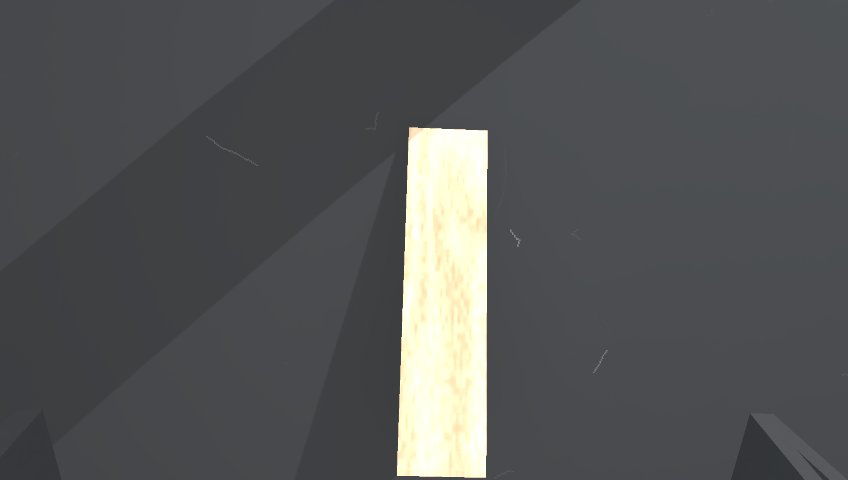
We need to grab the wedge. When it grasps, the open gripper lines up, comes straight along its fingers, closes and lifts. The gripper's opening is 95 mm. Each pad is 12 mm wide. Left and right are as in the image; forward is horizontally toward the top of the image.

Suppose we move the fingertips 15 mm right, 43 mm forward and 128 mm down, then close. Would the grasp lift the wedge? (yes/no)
no

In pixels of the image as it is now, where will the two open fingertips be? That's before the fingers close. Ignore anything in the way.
(308, 144) and (587, 149)

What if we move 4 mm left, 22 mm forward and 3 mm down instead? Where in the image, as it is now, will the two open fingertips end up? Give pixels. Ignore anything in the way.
(23, 283) and (709, 291)
